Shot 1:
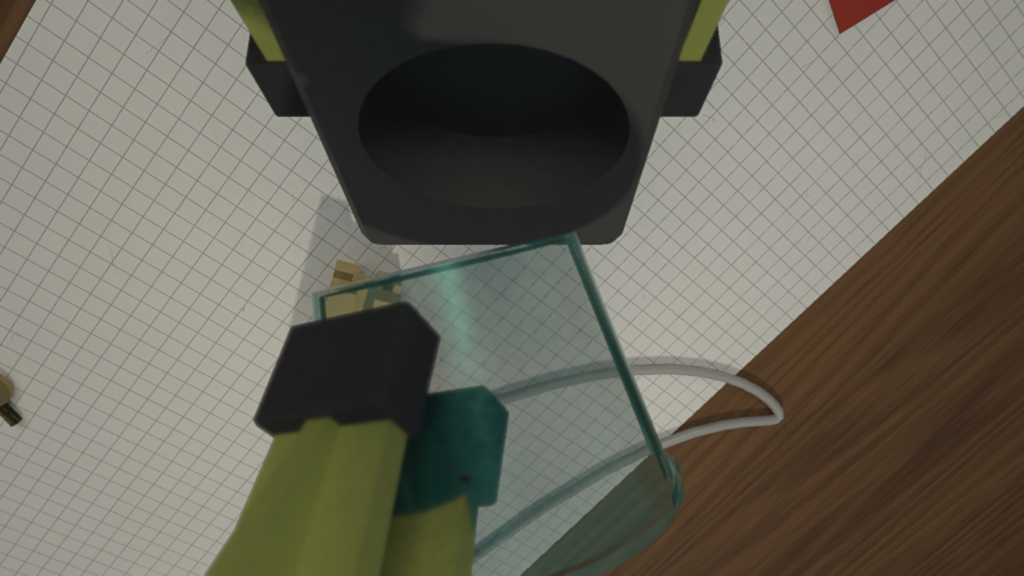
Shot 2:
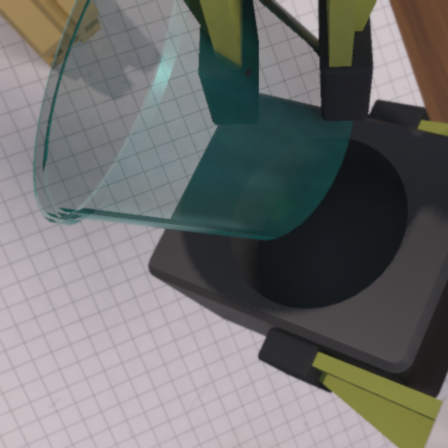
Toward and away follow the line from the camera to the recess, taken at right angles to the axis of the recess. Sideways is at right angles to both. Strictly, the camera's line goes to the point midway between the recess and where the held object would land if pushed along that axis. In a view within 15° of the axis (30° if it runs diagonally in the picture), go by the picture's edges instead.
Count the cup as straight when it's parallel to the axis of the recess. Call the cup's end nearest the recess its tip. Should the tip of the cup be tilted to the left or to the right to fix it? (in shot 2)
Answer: The tip should be tilted to the left.
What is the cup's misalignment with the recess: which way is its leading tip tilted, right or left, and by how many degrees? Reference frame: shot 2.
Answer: Right, 26 degrees
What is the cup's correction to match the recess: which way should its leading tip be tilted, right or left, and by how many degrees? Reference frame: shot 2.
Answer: Left, 26 degrees
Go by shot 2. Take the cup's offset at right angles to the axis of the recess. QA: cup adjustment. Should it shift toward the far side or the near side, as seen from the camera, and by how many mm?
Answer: Near side, 7.9 mm
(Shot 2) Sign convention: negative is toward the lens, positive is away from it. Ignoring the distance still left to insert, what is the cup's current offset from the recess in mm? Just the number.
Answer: 7.9
